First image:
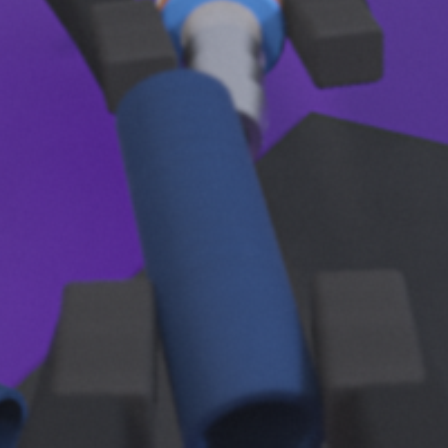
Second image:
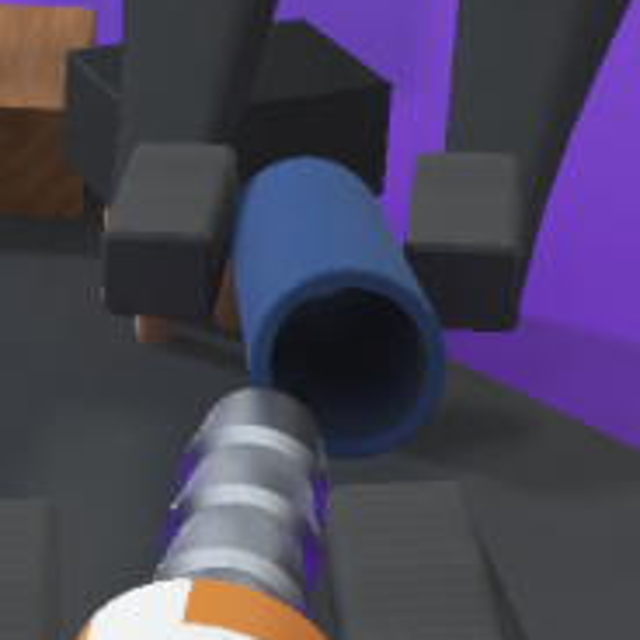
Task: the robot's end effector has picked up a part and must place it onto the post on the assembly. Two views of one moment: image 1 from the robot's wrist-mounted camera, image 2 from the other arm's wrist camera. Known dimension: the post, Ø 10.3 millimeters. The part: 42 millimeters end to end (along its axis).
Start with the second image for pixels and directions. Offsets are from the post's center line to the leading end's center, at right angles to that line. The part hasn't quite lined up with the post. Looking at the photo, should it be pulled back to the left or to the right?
It should be pulled back to the left.

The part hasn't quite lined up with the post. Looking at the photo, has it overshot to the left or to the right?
It has overshot to the right.

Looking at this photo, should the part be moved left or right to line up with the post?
It should be moved left.

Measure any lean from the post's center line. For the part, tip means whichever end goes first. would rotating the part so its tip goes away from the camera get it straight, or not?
yes

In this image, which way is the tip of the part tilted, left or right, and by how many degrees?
Right, 6.7 degrees

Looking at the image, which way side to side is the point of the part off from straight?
Right

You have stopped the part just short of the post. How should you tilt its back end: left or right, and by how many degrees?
Right, 6.7°

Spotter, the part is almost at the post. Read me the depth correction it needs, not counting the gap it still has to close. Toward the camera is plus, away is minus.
-5.8 mm
